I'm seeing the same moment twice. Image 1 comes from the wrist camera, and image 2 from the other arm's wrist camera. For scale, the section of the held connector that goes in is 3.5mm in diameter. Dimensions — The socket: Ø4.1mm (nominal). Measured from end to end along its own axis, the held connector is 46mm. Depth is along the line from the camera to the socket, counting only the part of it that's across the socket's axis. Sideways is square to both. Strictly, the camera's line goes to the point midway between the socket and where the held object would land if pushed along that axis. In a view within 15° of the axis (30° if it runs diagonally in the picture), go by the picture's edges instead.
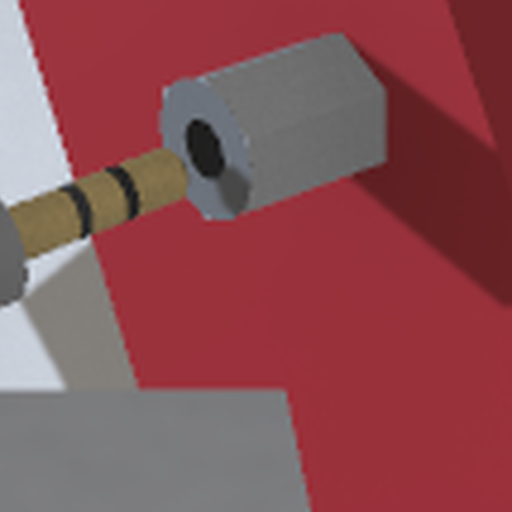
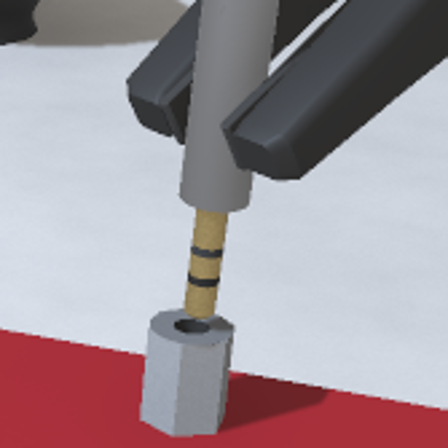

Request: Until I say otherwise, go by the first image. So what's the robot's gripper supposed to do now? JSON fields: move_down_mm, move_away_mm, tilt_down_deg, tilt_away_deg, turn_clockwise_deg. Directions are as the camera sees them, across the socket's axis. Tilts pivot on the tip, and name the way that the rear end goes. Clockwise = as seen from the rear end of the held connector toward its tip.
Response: {"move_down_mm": -0.7, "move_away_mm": -0.9, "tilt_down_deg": -2, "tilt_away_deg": -2, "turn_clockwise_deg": 0}
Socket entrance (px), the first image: (205, 149)
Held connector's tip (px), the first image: (177, 171)
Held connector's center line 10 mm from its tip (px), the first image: (48, 221)
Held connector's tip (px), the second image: (198, 314)
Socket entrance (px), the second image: (191, 326)
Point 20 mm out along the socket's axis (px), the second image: (209, 157)
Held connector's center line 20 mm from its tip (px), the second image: (221, 145)
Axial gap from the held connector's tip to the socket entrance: 2.0 mm
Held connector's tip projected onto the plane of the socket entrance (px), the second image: (196, 330)
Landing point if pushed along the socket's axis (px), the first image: (202, 162)
